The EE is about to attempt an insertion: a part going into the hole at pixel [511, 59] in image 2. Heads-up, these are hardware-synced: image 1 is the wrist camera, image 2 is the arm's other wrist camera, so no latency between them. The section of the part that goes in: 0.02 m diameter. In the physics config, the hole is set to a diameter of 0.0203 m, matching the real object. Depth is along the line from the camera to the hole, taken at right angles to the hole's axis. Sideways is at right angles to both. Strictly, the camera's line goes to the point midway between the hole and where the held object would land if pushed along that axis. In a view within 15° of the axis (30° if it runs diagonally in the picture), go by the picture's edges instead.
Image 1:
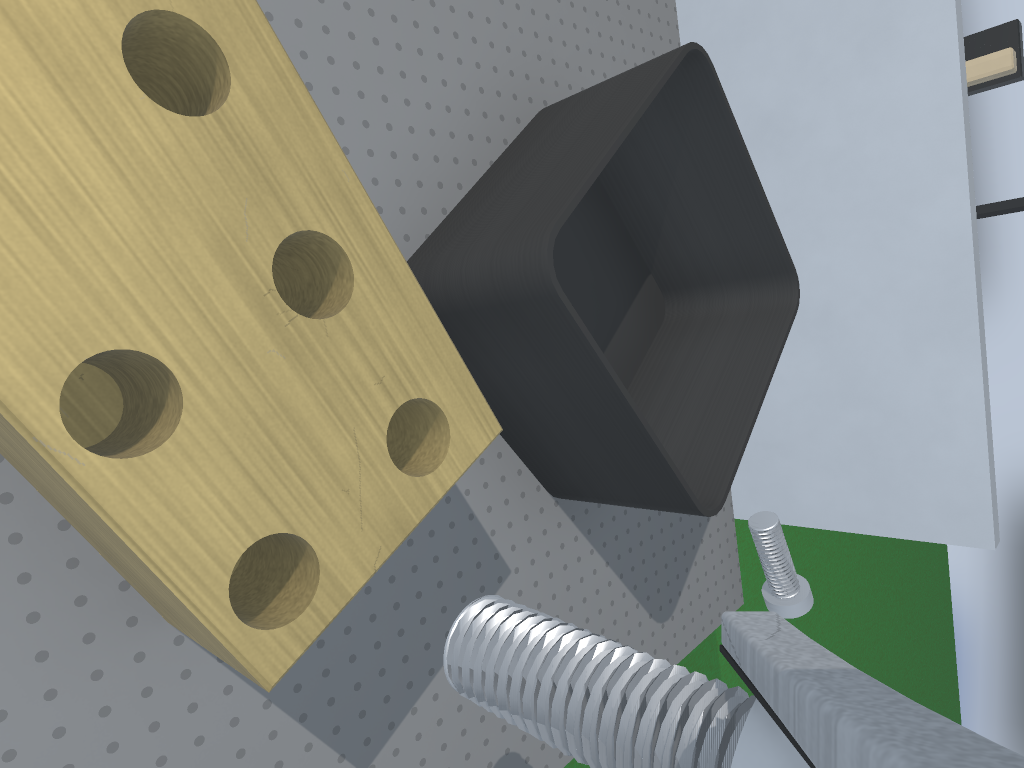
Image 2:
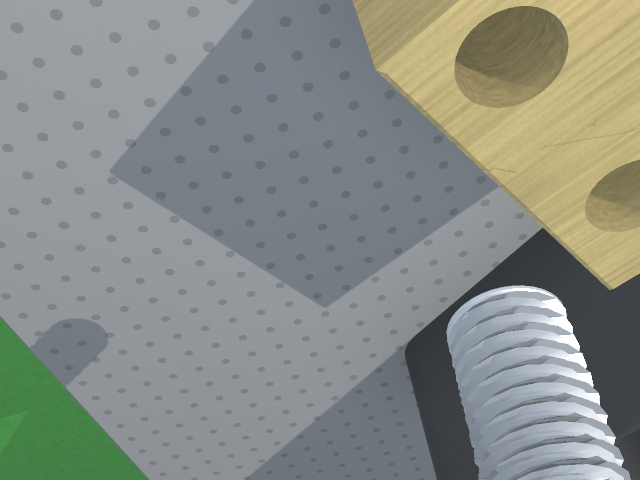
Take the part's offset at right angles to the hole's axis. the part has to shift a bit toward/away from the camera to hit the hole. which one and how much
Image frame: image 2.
toward, 19 mm

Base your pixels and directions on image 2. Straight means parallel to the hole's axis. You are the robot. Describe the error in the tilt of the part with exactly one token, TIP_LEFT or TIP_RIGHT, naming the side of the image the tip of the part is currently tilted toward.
TIP_RIGHT

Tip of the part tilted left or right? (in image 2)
Right
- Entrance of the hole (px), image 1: (276, 580)
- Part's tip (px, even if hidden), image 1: (479, 643)
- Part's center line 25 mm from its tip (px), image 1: (576, 688)
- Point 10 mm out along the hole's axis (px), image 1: (298, 589)
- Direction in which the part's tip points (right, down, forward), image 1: [-0.70, -0.03, 0.71]
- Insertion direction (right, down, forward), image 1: [-0.70, 0.03, 0.71]
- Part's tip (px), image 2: (504, 323)
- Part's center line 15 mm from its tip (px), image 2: (528, 400)
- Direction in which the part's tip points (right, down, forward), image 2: [-0.07, -0.70, 0.71]
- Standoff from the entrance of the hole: 37 mm
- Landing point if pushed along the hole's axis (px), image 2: (448, 176)
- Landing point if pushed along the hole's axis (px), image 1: (375, 604)

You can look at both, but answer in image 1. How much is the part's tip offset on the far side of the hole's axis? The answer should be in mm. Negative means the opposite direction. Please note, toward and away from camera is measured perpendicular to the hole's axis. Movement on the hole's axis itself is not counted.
27

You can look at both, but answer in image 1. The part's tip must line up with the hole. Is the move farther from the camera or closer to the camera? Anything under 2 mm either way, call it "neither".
Closer
